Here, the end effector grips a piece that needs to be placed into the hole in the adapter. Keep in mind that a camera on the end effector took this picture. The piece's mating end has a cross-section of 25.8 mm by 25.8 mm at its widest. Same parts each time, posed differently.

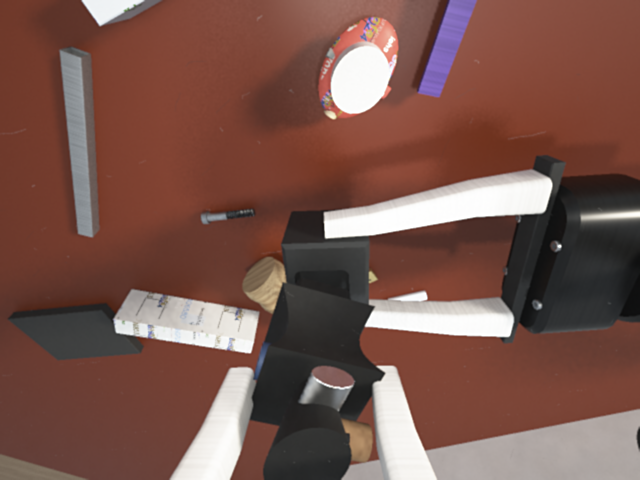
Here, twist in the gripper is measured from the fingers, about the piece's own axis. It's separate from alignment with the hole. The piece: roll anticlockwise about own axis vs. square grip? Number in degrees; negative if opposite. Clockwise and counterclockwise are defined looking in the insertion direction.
-21
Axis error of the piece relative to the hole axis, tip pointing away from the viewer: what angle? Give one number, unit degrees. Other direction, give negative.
-1
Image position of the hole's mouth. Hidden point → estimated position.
[322, 292]
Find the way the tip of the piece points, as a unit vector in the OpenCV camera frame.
[0.02, -0.49, 0.87]

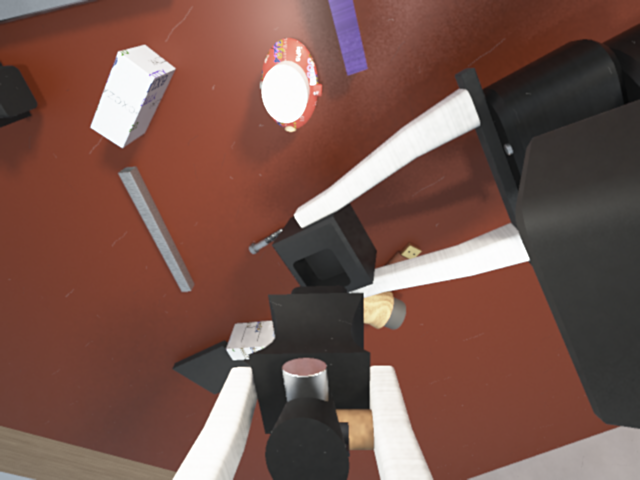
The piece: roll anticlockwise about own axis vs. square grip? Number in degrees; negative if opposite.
0
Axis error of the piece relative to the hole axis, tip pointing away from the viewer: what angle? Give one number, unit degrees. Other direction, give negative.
5
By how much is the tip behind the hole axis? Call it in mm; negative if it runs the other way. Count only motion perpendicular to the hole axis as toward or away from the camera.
-4
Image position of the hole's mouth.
[321, 273]
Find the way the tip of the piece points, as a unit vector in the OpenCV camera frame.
[0.03, -0.44, 0.90]

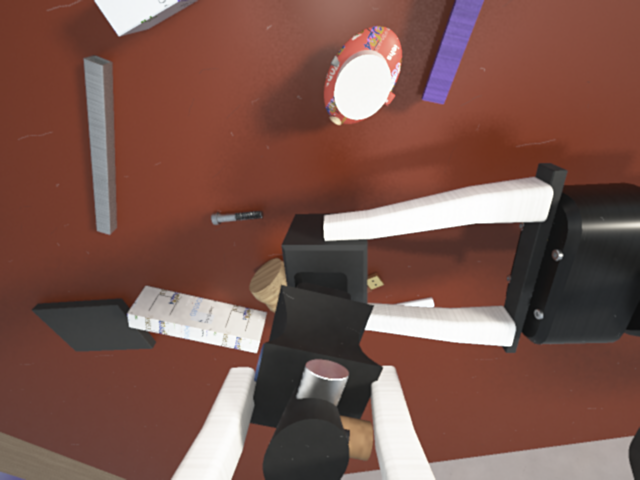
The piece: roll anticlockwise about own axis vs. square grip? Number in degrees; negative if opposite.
-17
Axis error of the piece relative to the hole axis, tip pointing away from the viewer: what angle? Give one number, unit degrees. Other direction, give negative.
2
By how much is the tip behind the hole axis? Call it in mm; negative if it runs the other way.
0
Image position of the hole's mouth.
[321, 294]
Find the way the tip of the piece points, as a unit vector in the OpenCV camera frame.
[0.03, -0.44, 0.90]
